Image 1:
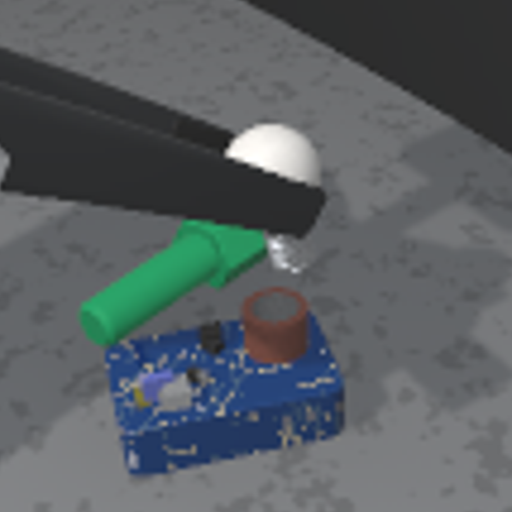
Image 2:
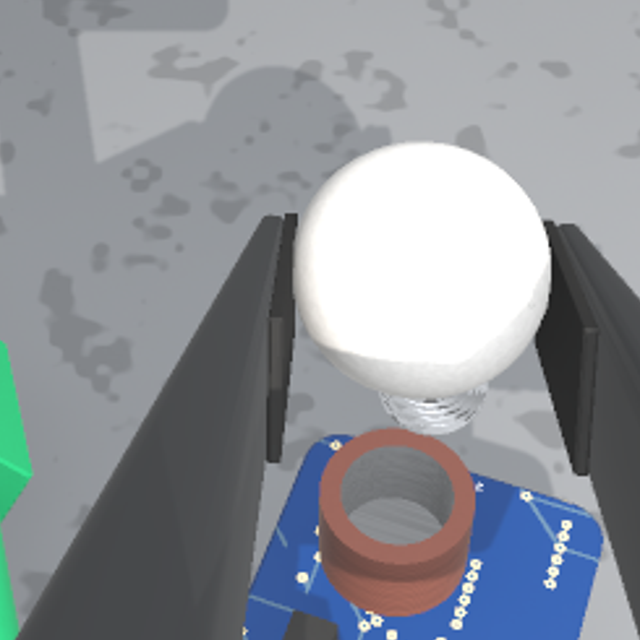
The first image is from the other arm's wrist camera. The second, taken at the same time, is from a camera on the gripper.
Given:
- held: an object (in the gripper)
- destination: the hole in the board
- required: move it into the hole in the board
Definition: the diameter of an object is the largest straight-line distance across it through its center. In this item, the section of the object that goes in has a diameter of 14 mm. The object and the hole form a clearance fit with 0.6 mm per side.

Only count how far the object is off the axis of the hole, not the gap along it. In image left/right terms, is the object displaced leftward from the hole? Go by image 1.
No
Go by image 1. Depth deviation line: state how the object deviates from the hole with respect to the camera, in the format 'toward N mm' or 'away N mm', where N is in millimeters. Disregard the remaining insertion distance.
toward 0.8 mm
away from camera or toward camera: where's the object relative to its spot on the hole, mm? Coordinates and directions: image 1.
toward camera, 0.8 mm
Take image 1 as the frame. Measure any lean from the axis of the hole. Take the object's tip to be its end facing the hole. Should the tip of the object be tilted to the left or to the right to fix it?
The tip should be tilted to the left.
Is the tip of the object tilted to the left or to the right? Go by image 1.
The tip is tilted to the right.
